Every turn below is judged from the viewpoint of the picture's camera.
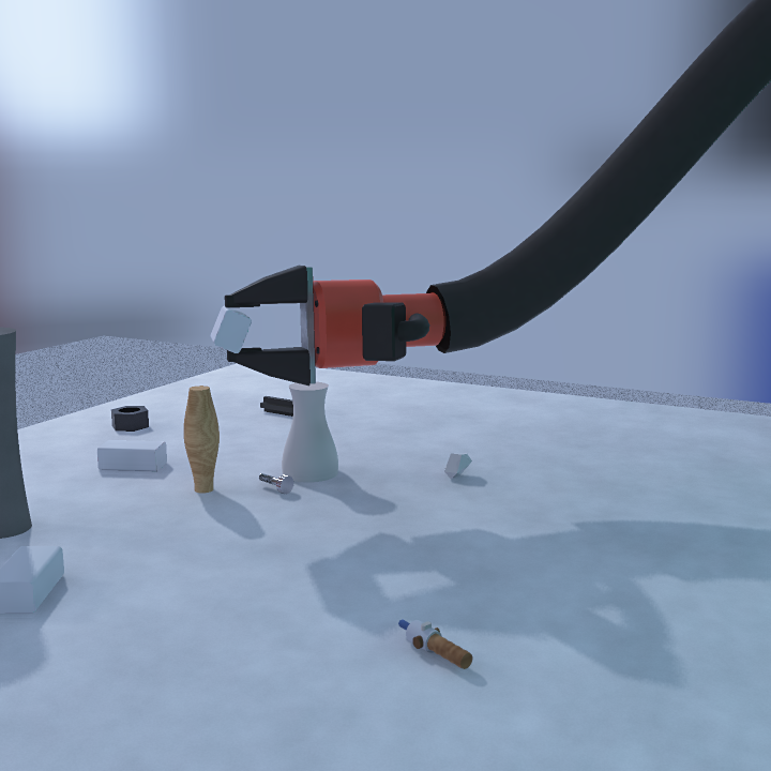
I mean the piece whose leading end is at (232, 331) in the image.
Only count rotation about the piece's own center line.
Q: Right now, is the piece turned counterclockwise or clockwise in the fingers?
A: Clockwise

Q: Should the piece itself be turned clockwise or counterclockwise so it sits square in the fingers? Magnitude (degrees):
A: Counterclockwise, 24 degrees
